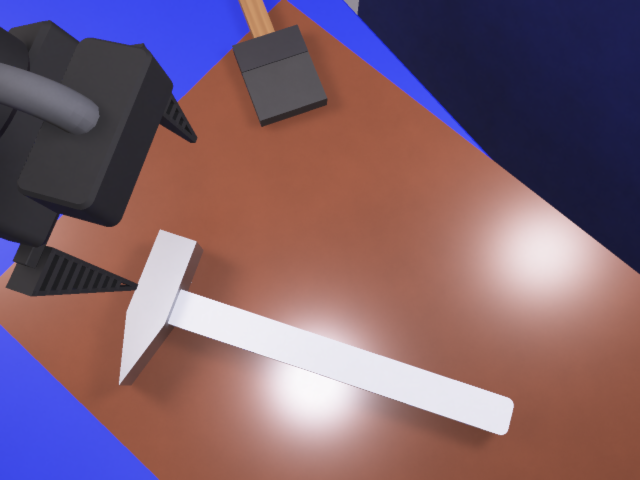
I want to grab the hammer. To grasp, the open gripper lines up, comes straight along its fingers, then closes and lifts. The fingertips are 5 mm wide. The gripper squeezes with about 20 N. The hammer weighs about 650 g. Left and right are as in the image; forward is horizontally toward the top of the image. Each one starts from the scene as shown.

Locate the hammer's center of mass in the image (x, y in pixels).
(182, 304)

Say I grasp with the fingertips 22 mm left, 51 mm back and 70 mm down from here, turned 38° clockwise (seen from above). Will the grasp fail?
Yes

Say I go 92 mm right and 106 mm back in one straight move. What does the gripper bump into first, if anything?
Nothing
